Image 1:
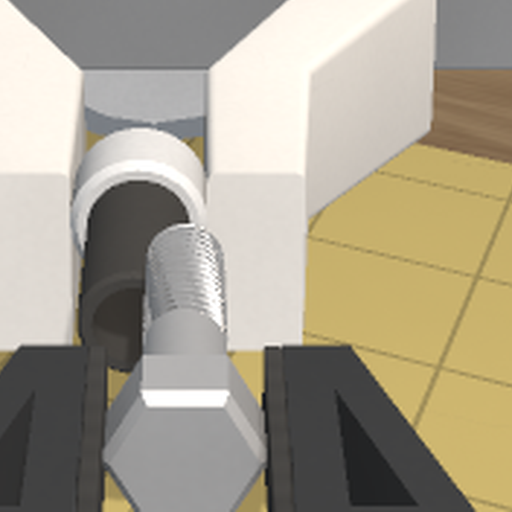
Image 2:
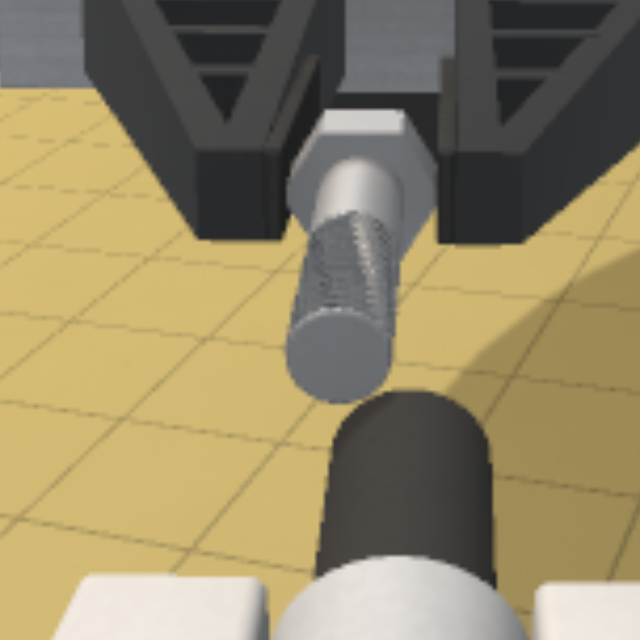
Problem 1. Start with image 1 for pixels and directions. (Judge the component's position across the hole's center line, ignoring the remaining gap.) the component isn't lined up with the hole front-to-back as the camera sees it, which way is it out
forward, toward the camera

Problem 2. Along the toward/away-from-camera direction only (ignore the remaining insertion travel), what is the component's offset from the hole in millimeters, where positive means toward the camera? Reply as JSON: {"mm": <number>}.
{"mm": 5.9}

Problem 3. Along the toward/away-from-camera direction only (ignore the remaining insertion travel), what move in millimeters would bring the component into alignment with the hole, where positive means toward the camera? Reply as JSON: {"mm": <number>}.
{"mm": -5.9}

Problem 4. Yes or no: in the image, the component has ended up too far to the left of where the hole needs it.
No

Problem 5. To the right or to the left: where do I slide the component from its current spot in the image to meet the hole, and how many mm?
To the left, 3.8 mm

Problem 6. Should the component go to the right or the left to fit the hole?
It should go to the left.
